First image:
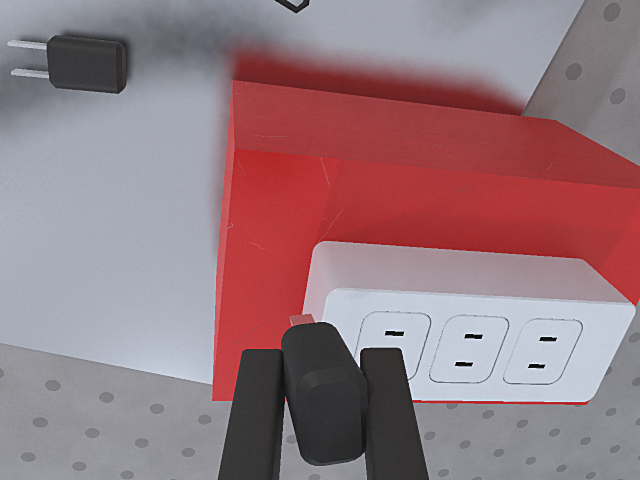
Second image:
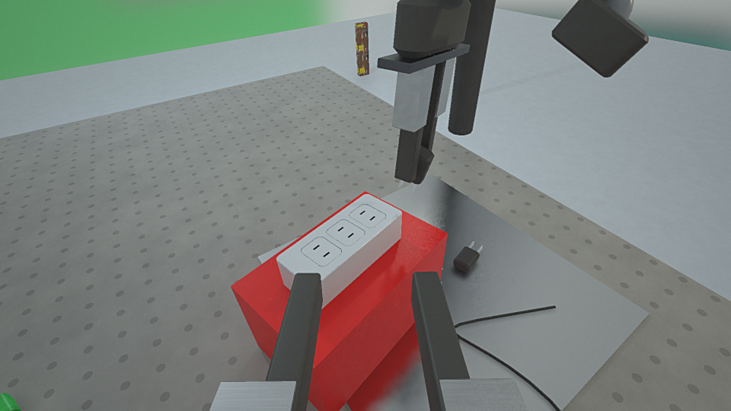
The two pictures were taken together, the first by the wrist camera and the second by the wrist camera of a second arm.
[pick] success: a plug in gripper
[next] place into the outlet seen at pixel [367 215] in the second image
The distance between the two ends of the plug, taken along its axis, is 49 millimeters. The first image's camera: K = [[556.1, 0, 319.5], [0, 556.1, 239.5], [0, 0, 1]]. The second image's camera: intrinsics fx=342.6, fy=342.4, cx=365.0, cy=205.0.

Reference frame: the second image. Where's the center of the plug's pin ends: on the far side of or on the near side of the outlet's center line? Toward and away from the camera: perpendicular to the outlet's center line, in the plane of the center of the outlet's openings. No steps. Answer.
far side
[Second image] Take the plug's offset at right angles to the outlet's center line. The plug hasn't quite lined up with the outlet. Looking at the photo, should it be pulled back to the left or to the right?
It should be pulled back to the left.
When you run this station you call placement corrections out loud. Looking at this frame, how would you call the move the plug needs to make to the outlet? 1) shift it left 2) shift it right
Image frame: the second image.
1
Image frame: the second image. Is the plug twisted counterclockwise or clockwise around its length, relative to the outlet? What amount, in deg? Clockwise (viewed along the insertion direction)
9° counterclockwise
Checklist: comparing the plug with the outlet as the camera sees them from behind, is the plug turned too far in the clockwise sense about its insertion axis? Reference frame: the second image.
No
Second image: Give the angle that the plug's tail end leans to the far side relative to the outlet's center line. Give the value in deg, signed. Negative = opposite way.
-10
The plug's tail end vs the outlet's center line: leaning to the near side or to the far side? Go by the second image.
near side
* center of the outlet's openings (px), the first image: x=390, y=348
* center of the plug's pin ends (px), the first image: x=301, y=337
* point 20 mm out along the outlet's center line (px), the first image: x=406, y=388
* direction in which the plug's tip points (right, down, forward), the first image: [-0.18, -0.20, 0.96]
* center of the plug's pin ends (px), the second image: x=406, y=189
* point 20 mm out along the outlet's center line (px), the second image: x=366, y=198
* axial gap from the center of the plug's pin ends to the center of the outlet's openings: 18.3 mm
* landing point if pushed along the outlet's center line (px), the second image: x=405, y=203
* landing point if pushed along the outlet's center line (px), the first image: x=295, y=302
